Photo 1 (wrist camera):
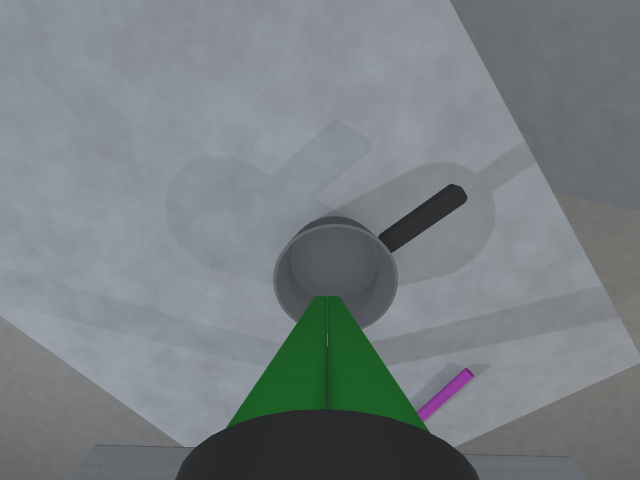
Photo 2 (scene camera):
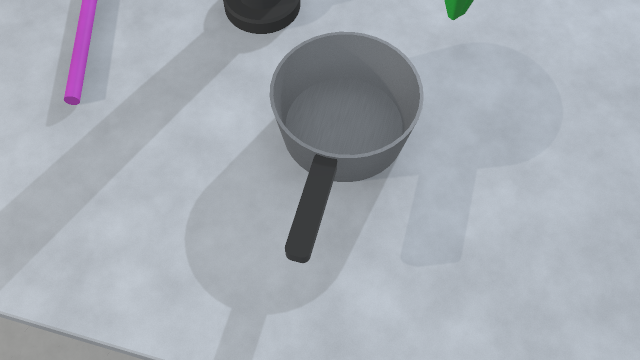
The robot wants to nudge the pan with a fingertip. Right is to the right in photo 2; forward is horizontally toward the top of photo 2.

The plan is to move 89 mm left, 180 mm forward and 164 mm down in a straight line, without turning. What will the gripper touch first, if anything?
Nothing
